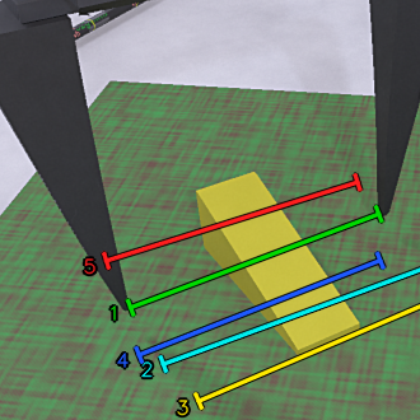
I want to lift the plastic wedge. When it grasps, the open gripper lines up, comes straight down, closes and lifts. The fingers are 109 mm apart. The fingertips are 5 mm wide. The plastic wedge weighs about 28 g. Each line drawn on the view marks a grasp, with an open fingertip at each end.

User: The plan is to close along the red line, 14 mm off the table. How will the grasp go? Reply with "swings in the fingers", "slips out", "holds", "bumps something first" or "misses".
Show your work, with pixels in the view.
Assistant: Open fingertips: (106, 260) and (357, 182)
Way in: clear.
The fingers overlap it by 12 mm from their tips.
Width at the pads: 25 mm
Once gripped, the pads press on it head-on.
Weight: about 28 g
Center of mass: (262, 253), 19 mm horizontally from the middle of where it's gripped
The pads can hold that.
Answer: holds
